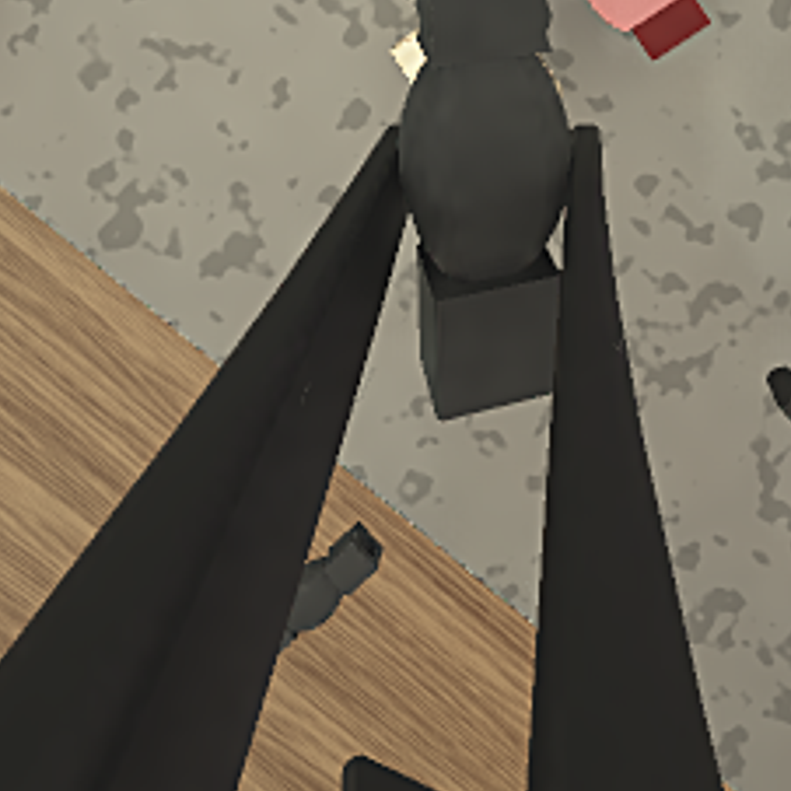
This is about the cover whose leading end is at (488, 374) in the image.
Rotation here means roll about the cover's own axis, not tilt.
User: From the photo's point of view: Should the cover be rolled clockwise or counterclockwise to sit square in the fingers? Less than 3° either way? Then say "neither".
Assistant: Clockwise
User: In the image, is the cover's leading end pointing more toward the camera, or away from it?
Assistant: Away
